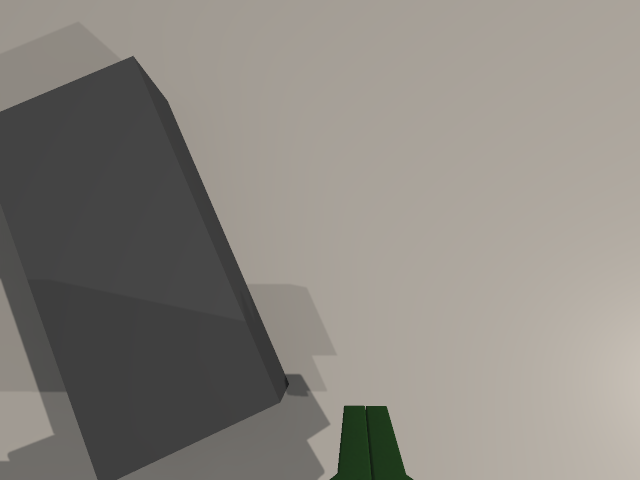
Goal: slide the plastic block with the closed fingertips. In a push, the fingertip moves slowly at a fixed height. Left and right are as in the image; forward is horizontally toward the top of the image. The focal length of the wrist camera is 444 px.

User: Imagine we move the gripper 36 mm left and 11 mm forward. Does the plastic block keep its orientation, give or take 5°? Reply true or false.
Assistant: false
